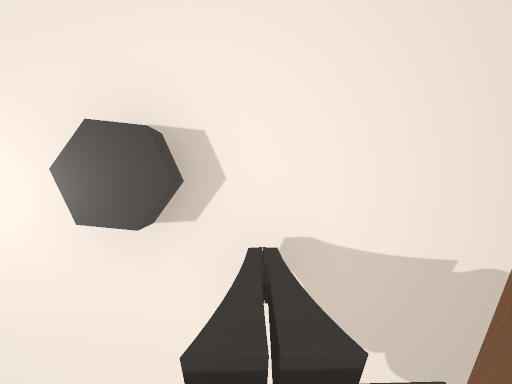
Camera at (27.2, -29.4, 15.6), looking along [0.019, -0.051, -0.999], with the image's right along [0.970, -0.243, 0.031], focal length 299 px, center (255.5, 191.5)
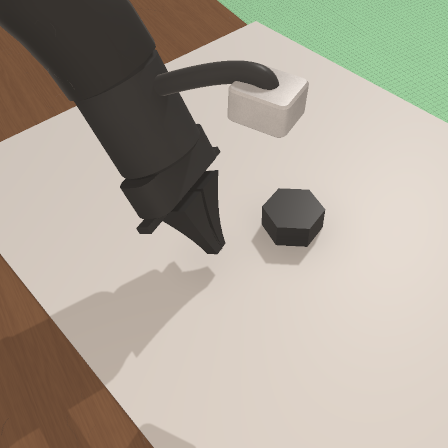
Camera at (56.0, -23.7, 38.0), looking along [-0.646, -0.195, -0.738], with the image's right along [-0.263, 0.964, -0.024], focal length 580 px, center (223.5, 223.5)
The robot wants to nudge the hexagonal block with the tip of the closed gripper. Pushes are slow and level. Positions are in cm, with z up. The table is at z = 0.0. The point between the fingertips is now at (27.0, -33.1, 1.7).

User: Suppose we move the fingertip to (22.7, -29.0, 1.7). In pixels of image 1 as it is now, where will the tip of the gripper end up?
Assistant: (150, 193)

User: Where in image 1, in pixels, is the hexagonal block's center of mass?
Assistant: (122, 175)

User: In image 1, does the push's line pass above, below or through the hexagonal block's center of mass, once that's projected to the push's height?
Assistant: Through it

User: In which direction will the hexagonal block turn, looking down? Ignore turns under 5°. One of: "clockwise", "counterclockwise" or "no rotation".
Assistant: no rotation
